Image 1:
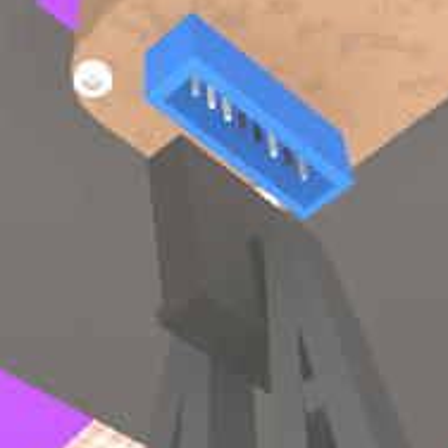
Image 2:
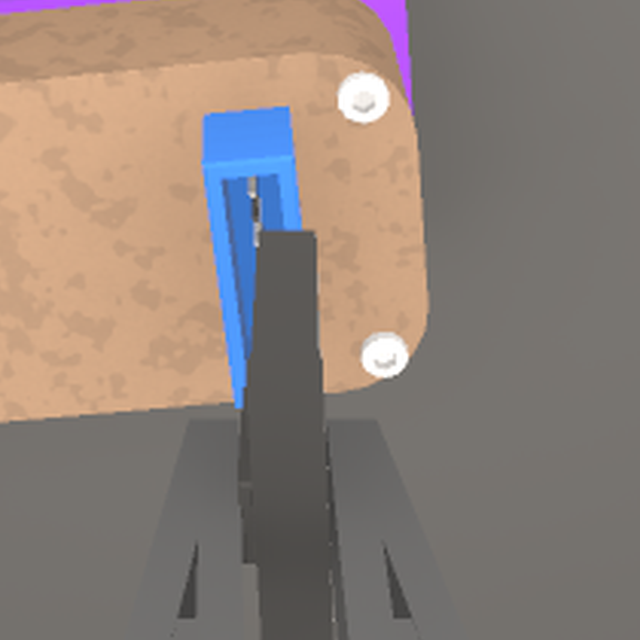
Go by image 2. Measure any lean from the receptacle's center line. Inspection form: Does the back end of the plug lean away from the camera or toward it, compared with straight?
The back end leans 5° toward the camera.
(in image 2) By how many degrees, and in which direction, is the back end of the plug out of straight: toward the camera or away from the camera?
5°, toward the camera
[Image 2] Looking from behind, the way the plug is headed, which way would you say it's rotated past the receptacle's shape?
Clockwise.
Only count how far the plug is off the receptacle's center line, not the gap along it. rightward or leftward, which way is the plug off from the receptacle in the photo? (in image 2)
rightward
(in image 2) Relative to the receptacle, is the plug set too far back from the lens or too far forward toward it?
Too far back from the lens, 1 mm.
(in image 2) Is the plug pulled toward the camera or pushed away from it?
pushed
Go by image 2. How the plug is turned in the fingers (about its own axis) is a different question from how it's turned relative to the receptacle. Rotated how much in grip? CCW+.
+3°
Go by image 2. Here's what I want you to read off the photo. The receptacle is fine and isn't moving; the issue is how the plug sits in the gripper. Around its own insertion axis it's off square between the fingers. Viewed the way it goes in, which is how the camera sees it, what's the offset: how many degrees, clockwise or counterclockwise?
3 degrees counterclockwise
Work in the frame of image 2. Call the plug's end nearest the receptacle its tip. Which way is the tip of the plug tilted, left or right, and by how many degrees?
Right, 3 degrees
